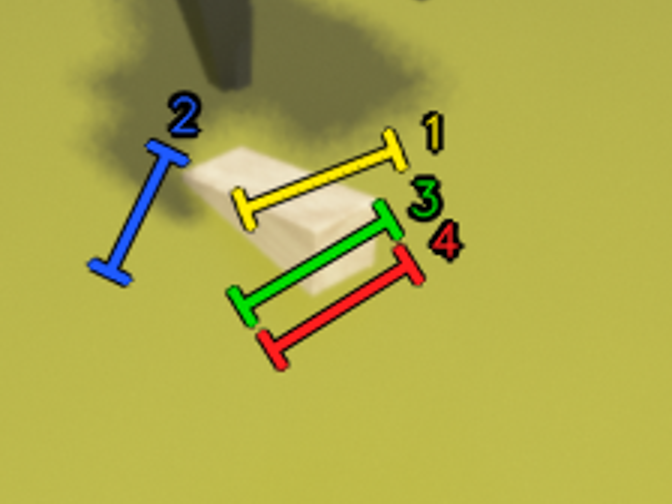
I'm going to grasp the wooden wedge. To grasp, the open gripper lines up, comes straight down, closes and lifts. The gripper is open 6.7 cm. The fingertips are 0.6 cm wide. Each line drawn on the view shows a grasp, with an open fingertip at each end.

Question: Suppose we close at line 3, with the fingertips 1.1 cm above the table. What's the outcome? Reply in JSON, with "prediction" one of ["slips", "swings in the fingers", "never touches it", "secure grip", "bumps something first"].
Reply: {"prediction": "secure grip"}
